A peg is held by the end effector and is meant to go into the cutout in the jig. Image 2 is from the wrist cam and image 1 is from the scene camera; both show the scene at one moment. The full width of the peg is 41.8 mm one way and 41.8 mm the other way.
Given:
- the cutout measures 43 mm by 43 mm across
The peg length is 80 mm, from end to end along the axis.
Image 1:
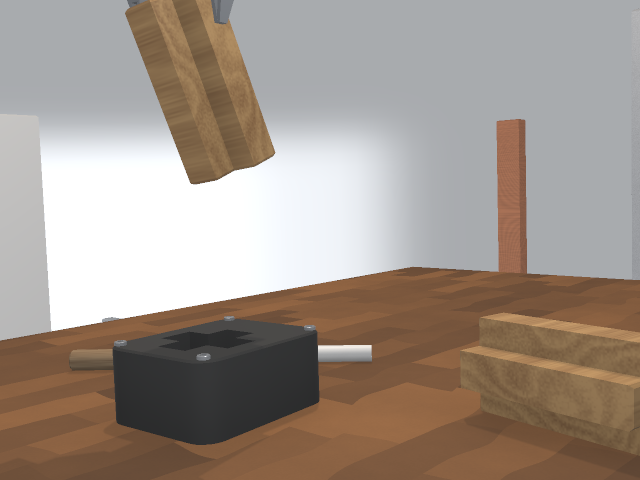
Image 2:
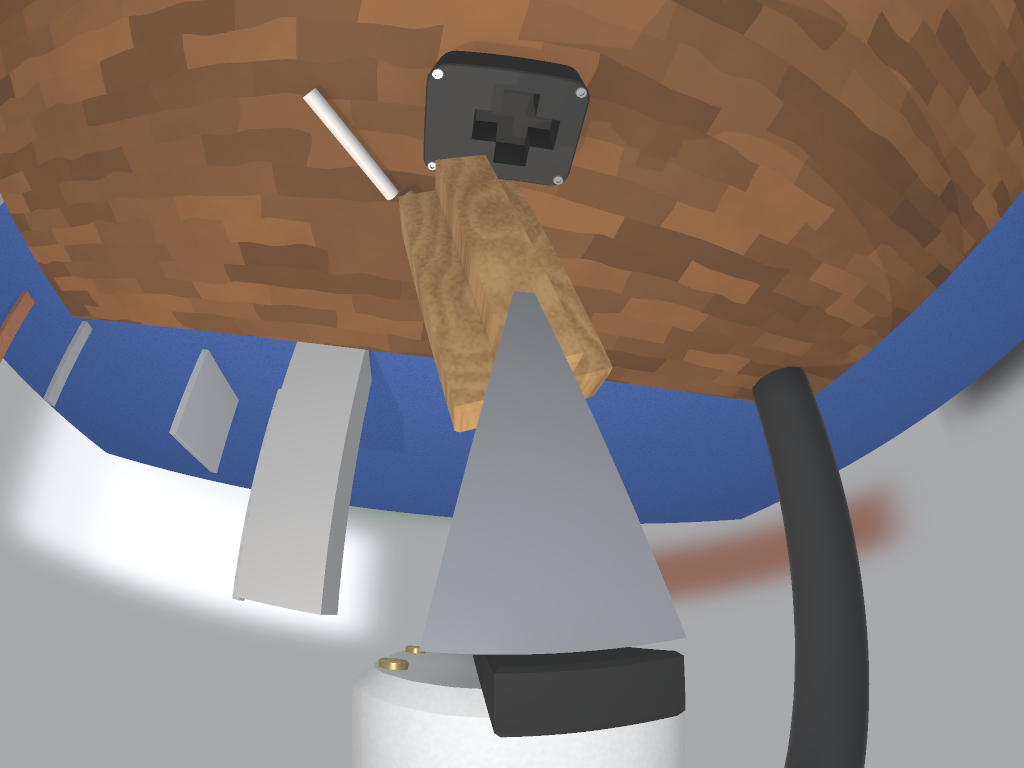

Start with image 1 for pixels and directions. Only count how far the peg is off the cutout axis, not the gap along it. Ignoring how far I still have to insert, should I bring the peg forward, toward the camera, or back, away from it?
I should bring it forward.
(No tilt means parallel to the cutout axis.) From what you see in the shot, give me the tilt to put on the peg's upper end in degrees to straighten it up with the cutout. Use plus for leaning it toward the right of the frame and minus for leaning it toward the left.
18°
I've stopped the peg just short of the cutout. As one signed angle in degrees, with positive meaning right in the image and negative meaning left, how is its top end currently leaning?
-18°
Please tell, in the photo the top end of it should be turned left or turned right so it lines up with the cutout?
right
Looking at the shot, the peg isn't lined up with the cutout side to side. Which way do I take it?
Left
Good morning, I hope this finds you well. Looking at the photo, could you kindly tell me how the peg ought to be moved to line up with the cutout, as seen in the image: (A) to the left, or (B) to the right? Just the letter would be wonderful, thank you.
A
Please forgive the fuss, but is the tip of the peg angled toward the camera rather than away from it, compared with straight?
No
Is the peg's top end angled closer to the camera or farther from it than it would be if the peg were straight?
It's angled closer to the camera.
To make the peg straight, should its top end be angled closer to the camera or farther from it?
It should be angled farther from the camera.
